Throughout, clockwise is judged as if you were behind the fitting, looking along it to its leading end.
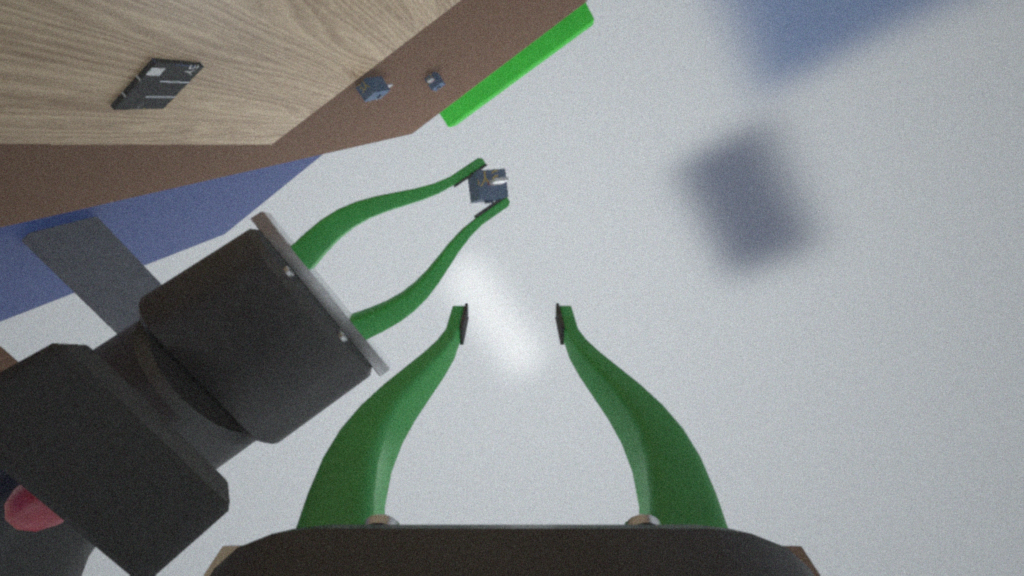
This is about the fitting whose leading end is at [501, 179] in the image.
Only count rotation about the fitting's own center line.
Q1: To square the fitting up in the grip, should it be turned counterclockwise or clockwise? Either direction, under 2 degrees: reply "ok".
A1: Clockwise
